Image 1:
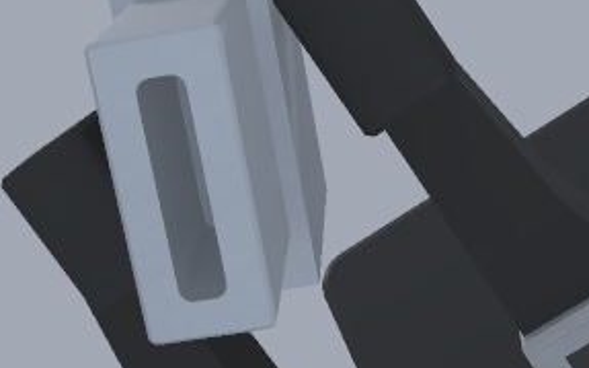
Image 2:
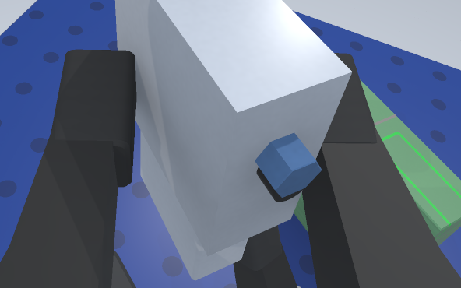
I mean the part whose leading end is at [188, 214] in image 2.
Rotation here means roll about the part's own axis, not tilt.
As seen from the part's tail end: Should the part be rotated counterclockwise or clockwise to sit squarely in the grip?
clockwise
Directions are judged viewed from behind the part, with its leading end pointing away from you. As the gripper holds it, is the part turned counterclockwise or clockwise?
counterclockwise
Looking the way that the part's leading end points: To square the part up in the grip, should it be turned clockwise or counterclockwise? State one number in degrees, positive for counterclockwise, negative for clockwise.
-25.0
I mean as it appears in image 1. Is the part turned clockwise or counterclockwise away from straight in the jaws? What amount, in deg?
25.0° clockwise
